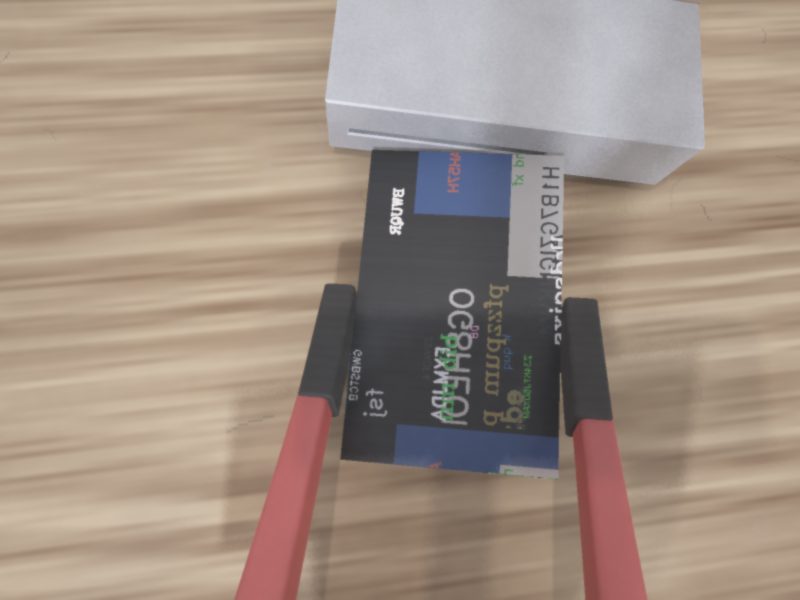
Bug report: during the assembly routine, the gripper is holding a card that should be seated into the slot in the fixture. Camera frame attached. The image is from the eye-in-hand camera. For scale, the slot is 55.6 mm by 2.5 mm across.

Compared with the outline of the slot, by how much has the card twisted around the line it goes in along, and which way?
Anticlockwise, 10°.
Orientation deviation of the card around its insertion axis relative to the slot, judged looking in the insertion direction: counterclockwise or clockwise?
counterclockwise
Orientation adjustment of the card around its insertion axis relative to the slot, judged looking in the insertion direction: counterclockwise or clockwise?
clockwise
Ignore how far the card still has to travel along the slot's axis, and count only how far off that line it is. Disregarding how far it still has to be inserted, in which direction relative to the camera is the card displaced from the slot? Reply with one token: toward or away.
away
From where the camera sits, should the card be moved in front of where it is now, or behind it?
in front
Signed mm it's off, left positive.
-5.3 mm
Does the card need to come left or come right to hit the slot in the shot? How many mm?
Left, 5.3 mm
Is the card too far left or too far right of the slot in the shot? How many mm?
Right, 5.3 mm
